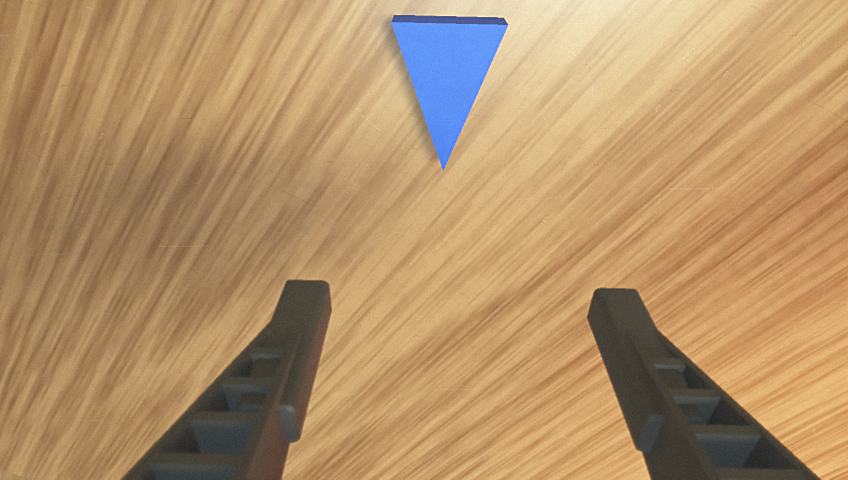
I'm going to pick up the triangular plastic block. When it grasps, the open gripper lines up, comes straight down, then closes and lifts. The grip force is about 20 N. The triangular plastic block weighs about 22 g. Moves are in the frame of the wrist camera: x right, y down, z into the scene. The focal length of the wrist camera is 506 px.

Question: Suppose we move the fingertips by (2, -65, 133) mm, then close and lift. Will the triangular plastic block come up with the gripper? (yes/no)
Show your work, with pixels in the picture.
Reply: Open fingertips: (387, 127) and (501, 130)
Their height above the table: 5 mm
Way in: clear.
The fingers overlap it by 11 mm from their tips.
Width at the pads: 13 mm
Once gripped, the pads press on it about 20° from head-on.
Weight: about 22 g
Center of mass: (447, 72), 27 mm horizontally from the middle of where it's gripped
The pads can hold that.
Answer: yes

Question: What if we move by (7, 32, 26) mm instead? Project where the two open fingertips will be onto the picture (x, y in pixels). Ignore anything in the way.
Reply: (377, 408) and (585, 414)

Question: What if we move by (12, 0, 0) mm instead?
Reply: (389, 296) and (647, 303)

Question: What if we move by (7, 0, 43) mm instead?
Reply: (382, 280) and (565, 285)

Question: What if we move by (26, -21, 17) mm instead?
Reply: (451, 202) and (672, 208)

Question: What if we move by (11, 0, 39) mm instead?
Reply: (396, 281) and (584, 286)

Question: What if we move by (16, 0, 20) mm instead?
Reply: (410, 287) and (628, 292)

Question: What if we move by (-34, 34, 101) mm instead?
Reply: (292, 351) and (424, 355)

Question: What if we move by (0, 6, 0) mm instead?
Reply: (331, 327) and (589, 333)
